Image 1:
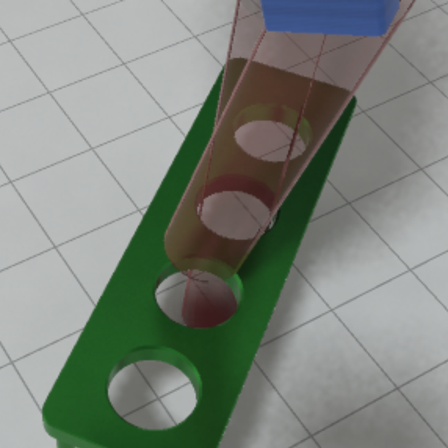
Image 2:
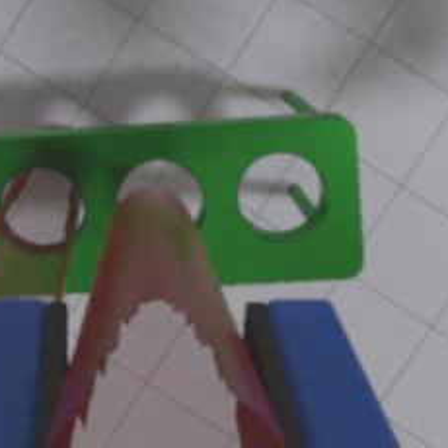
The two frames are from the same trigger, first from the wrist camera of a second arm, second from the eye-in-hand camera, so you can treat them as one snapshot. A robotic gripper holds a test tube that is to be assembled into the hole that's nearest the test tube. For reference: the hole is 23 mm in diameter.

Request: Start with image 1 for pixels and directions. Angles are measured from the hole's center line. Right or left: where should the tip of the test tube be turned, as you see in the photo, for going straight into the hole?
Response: right
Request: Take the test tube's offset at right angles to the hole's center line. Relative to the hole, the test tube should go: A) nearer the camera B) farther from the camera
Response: A
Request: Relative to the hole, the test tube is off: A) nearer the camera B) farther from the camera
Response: B
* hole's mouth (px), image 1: (198, 290)
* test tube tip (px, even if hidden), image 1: (202, 249)
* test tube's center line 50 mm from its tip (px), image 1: (278, 115)
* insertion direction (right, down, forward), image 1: [-0.02, 0.50, 0.87]
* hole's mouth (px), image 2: (160, 204)
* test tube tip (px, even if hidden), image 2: (151, 230)
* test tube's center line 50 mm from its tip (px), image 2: (154, 280)
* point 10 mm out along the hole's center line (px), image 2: (162, 218)
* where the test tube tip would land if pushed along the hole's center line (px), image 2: (150, 211)
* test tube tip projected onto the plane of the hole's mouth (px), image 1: (196, 280)
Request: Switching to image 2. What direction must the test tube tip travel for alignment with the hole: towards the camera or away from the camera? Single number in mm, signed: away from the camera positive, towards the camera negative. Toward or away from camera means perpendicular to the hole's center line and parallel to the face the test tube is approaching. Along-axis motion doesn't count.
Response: -1
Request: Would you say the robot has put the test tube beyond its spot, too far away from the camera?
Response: Yes
